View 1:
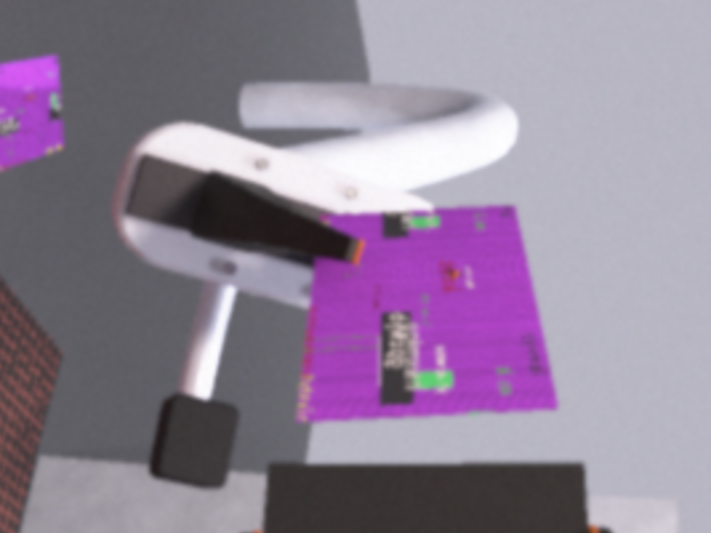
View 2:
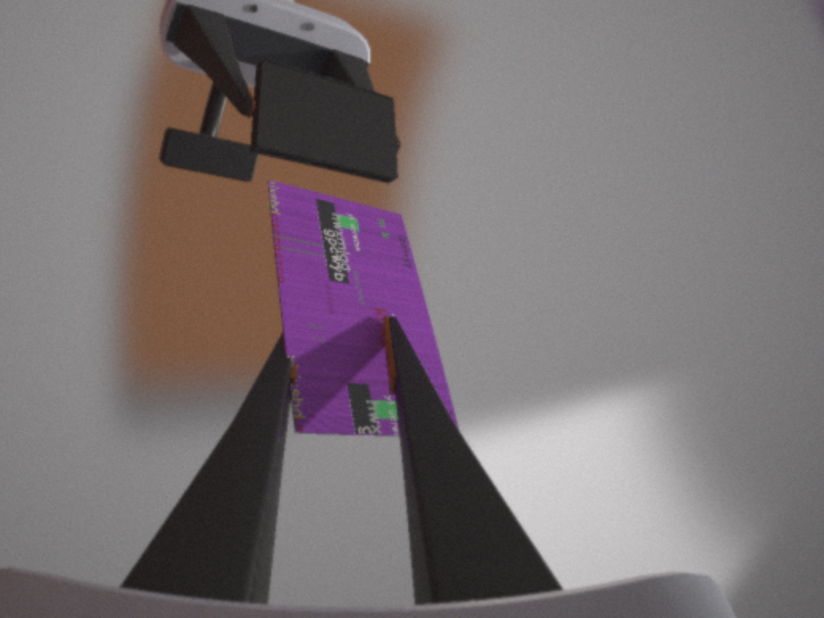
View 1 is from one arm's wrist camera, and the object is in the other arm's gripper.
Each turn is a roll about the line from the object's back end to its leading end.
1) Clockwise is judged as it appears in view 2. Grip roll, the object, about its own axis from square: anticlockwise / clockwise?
Clockwise

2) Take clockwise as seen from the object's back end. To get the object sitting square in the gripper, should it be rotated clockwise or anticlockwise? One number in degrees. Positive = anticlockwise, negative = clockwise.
30

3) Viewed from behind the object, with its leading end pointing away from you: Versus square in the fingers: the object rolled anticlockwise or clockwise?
Clockwise

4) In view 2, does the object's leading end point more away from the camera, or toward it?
Away

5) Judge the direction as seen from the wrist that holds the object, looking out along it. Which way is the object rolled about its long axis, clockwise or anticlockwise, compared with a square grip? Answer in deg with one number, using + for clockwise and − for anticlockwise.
30
